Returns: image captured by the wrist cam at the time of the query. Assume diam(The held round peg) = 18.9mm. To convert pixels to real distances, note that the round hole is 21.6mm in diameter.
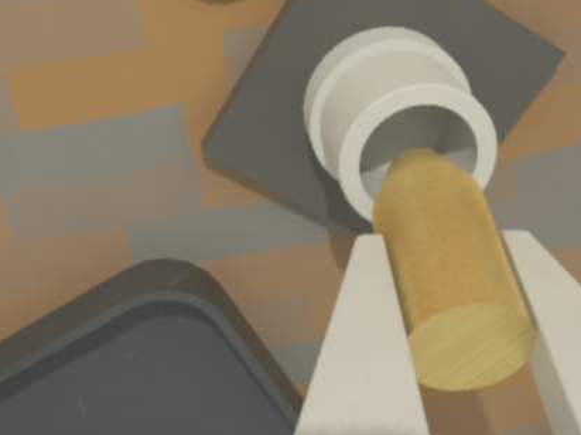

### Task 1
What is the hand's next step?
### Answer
Swing the held round peg's rear end 3 degrees right and 14 degrees up in the image, pivoting on its tip. Shift the held round peg 1.0 mm up in the image. Then guide it straight in.

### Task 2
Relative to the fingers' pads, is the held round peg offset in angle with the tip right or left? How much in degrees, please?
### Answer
0 degrees
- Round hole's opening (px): (418, 161)
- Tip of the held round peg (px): (415, 169)
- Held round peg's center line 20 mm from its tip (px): (437, 244)
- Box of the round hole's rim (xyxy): [359, 104, 477, 214]
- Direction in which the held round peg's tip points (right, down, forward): [0.00, -0.68, 0.73]
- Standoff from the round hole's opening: 1.3 mm
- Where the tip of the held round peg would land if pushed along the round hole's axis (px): (413, 166)
